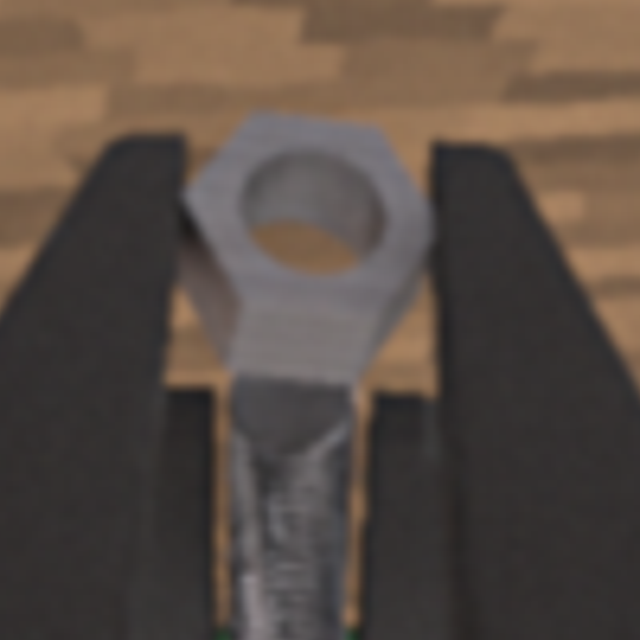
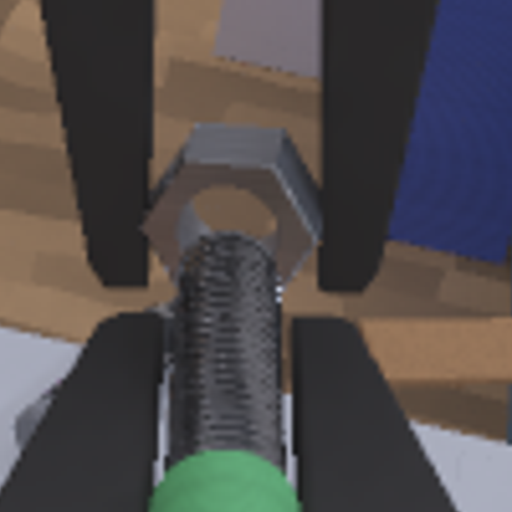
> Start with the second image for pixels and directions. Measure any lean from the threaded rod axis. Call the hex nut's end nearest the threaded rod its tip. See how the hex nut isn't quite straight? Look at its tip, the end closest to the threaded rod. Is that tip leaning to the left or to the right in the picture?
Left

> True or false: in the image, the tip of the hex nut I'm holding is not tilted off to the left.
False

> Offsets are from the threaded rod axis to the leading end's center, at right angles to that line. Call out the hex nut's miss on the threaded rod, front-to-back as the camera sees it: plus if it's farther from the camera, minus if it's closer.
+1.4 mm

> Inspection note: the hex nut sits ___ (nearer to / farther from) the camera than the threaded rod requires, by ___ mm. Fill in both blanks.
Farther from, 1.4 mm
